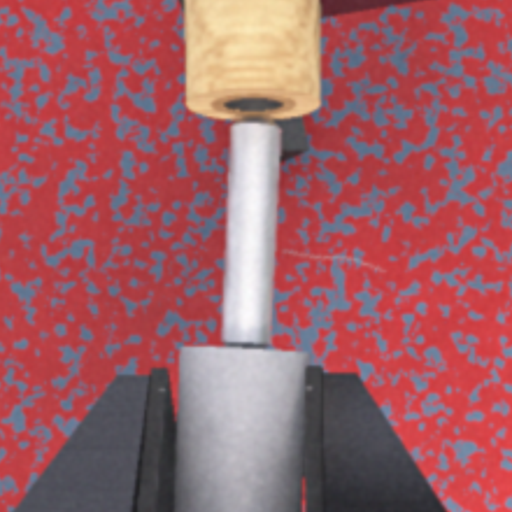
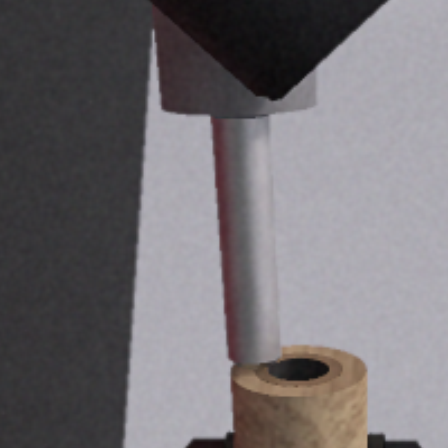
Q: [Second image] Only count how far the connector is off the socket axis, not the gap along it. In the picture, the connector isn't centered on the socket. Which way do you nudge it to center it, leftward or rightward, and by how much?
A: Rightward, 3.2 mm

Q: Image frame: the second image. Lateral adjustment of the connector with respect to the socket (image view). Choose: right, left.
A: Right

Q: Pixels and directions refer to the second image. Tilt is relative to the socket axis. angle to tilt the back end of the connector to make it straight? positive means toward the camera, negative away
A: +4°

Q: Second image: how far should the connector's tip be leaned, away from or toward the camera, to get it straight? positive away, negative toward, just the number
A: +4°
